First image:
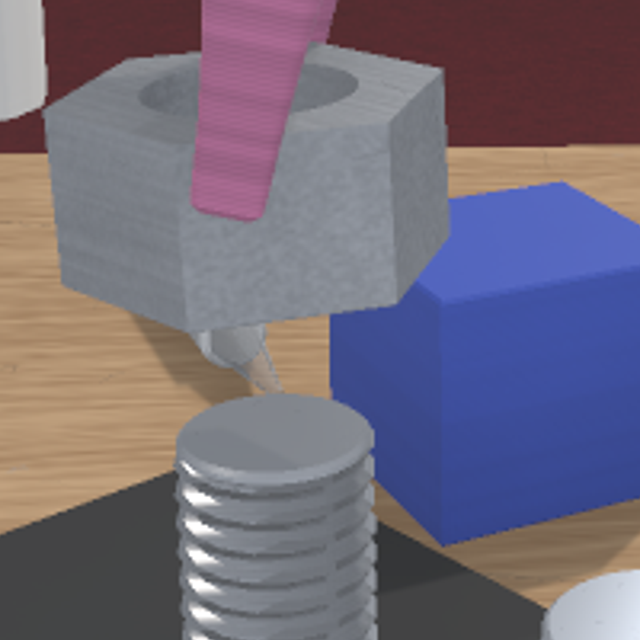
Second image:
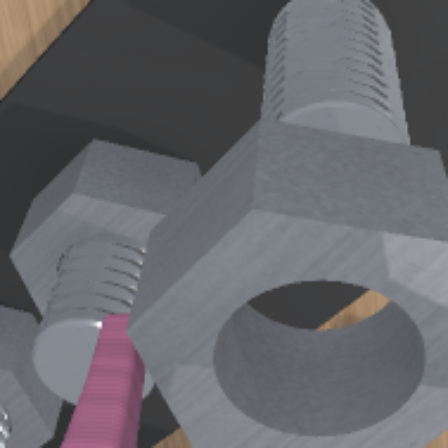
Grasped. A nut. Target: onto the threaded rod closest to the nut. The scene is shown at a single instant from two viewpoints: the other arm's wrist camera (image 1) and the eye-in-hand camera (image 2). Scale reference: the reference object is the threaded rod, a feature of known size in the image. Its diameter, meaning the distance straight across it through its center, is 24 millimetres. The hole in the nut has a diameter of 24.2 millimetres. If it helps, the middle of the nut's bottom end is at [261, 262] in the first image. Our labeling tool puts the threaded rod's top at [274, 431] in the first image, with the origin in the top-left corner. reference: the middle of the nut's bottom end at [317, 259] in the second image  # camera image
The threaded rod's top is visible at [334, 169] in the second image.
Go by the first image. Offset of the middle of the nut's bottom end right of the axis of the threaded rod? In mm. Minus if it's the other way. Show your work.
Leading end at [261, 262], threaded rod at [274, 431]
Gap along the axis ≈ 22.4 mm
Pushed straight on, it lands at [267, 440]
Its miss has a component of 6.8 px left
Scale that way ≈ 8.58 px/mm
Offset = 6.8 / 8.58 = 0.8 mm
Answer: -0.8
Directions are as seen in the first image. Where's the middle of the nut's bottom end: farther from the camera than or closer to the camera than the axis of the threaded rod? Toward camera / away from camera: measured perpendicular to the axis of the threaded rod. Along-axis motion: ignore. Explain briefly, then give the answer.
The first image: leading end at [261, 262], threaded rod at [274, 431]
The second image: leading end at [317, 259], threaded rod at [334, 169]
Let g be the gap along the axis, d the offset away from the first image's camera, and s the offset to the right in the first image
s ≈ -0.8 mm
In the first image it looks 19.2 mm out along the axis: 0.91 g + 0.42 d = 19.2
In the second image it looks -2.7 mm across the axis (right is positive): 0.99 d + 0.1 s = -2.7
Solving: g = 22.3 mm, d = -2.6 mm
Answer: closer
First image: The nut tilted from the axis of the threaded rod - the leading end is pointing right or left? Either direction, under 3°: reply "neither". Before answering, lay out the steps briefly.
Leading end at [261, 262]
10 mm back along its center line: [255, 178]
If it were straight, that would be at [259, 178]
The difference has a component of 3.3 px left
At about 9.02 px/mm, that's 3.3 / 9.02 = 0.4 mm
Its rear end leans asin(0.4 / 10) = 2° that way, so its leading end points right
Answer: neither
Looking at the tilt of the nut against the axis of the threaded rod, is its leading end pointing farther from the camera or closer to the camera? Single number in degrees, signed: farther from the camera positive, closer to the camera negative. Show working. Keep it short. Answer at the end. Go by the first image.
If it were straight, the nut would be seen about 70° from end-on
It's seen about 70° from end-on
Its rear end leans 70 - 70 = 0°
Answer: 0
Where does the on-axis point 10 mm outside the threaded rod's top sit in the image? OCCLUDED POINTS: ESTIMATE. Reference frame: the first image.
[271, 353]
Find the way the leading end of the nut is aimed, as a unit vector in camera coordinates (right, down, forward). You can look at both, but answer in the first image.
[0.02, 0.95, 0.31]
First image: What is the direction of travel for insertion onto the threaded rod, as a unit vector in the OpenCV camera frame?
[-0.02, 0.95, 0.31]
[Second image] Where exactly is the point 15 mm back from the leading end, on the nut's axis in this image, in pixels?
[319, 333]
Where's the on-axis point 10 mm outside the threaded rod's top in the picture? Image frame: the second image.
[336, 207]
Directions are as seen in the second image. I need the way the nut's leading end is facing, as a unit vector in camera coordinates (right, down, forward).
[-0.01, -0.41, 0.91]
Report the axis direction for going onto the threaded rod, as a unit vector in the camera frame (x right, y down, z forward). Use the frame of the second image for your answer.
[-0.01, -0.44, 0.90]
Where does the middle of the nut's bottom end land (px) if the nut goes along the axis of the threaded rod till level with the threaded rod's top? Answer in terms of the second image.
[317, 167]
